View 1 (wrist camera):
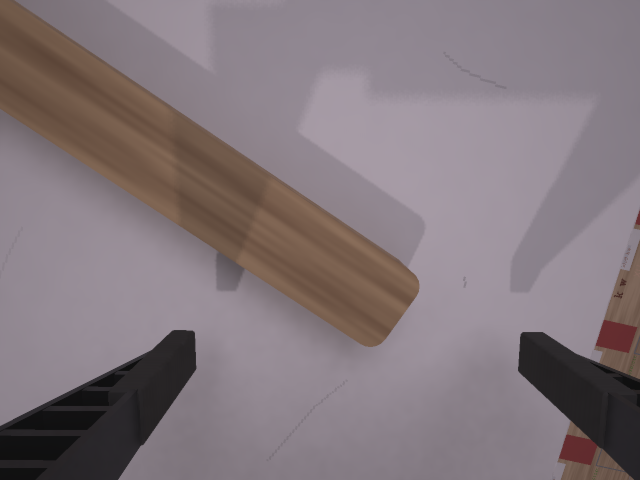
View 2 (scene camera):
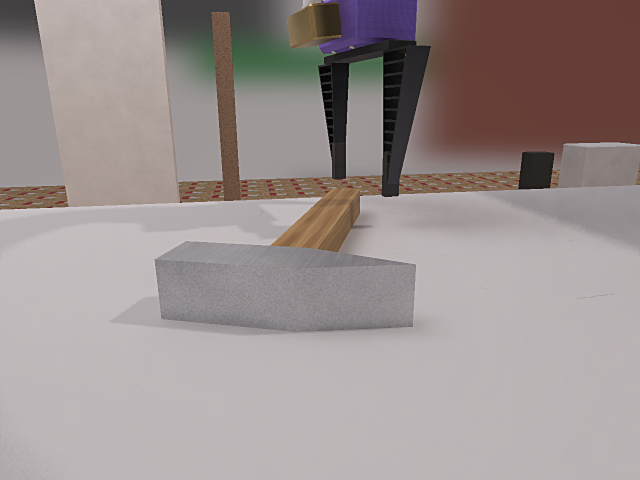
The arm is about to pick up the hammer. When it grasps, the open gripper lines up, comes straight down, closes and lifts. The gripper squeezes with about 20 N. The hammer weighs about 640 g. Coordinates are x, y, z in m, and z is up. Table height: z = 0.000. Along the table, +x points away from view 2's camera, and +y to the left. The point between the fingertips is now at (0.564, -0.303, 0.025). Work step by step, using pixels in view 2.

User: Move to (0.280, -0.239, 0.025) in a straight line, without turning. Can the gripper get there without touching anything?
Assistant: Path of the gripper's tip: (361, 186) to (225, 356)
Height above the table: 0.025 m to 0.025 m
After 0.159 m, a finger hits the hammer at (357, 255).
Answer: No
